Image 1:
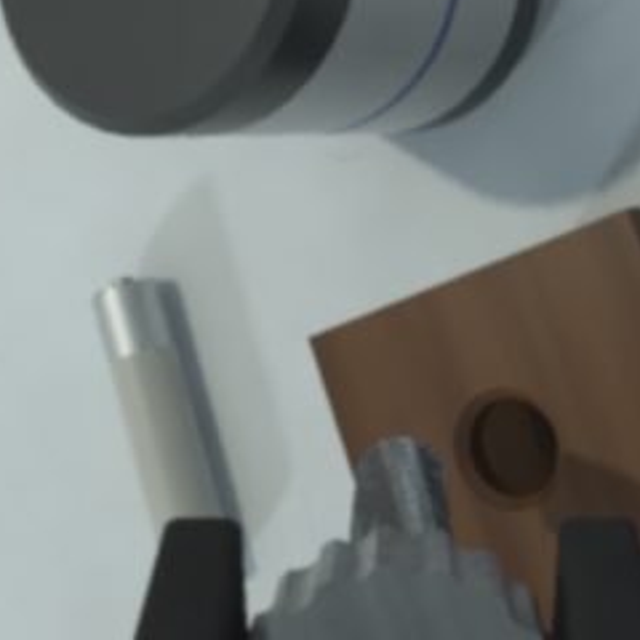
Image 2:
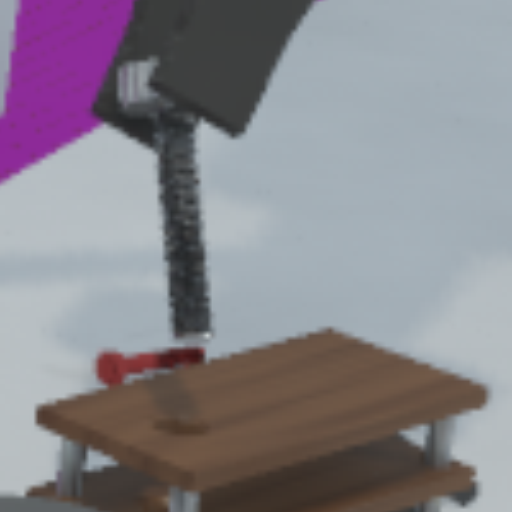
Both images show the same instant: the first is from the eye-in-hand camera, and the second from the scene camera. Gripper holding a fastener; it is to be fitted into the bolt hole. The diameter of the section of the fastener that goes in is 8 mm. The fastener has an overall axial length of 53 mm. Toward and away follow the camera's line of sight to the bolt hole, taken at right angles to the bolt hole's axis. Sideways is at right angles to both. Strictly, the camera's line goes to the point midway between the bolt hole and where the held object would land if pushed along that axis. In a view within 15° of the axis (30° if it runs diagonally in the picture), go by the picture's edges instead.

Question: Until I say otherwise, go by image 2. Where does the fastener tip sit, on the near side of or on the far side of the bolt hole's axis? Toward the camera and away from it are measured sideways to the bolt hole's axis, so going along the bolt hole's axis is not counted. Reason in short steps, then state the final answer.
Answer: Image 2: leading end at (193, 338), bolt hole at (178, 424)
Image 1: leading end at (400, 480), bolt hole at (508, 449)
Let g be the gap along the axis, d the offset away from image 2's camera, and s the offset to the right in image 2
s ≈ 0.5 mm
In image 2 it looks 16.4 mm out along the axis: 0.93 g + 0.36 d = 16.4
In image 1 it looks -0.9 mm across the axis (down is positive): 0.82 d + 0.57 s = -0.9
Solving: g = 18.2 mm, d = -1.4 mm
Answer: near side
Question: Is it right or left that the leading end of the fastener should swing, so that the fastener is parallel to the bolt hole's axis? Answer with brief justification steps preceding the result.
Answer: Leading end at (193, 338)
30 mm back along its center line: (179, 183)
If it were straight, that would be at (213, 188)
The difference has a component of 35.3 px left
At about 5.59 px/mm, that's 35.3 / 5.59 = 6.3 mm
Its rear end leans asin(6.3 / 30) = 12° that way, so its leading end points right
Answer: left
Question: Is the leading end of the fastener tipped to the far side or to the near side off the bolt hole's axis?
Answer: near side
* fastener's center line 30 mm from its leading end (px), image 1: (400, 599)
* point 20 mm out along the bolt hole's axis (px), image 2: (192, 326)
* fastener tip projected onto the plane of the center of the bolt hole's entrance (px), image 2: (180, 427)
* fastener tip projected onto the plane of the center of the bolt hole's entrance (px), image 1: (494, 444)
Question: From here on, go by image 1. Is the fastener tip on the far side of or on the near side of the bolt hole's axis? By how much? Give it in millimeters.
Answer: far side, 1.2 mm
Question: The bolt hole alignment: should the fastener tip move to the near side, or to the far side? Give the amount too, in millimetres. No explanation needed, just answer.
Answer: near side, 1.2 mm
